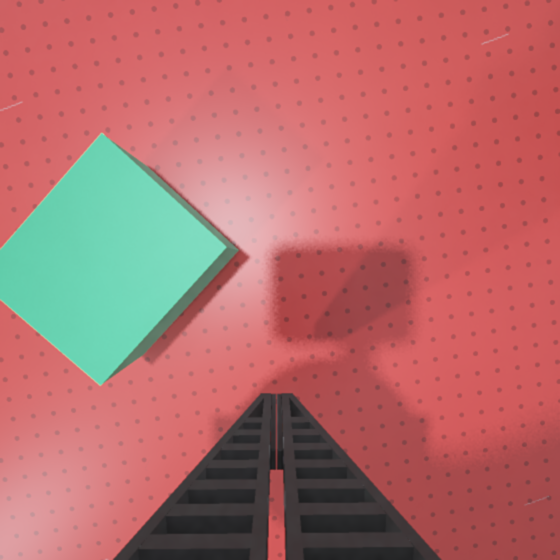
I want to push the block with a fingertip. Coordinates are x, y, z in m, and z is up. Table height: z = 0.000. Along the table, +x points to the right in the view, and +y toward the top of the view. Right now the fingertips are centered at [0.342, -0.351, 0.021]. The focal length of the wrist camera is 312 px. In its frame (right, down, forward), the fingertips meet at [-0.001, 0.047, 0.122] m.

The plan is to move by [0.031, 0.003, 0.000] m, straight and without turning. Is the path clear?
Yes

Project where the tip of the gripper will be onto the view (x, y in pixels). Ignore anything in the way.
[356, 392]

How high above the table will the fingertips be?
0.021 m
